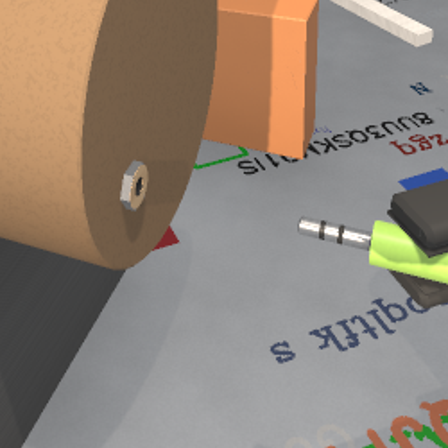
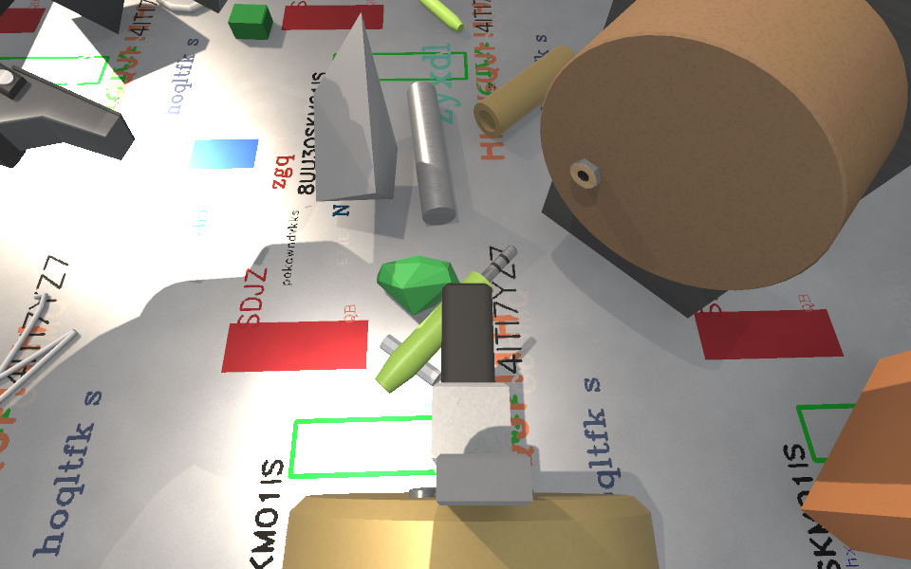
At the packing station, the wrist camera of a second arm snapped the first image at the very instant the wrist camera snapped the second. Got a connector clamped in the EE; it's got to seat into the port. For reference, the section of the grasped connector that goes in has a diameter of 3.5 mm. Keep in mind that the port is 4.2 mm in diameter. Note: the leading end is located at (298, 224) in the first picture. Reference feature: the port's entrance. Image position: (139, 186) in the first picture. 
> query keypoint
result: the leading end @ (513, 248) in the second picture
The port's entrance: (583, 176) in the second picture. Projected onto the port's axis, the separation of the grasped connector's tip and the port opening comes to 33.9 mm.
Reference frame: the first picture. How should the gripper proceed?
It's lined up and straight, so push it straight in.
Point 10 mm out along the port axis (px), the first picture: (183, 197)
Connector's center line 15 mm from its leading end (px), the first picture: (378, 243)
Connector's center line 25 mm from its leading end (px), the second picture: (455, 309)
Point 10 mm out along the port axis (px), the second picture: (563, 196)
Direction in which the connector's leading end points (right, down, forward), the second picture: [0.67, -0.68, 0.31]
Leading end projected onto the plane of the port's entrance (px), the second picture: (583, 175)
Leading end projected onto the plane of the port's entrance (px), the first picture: (138, 186)
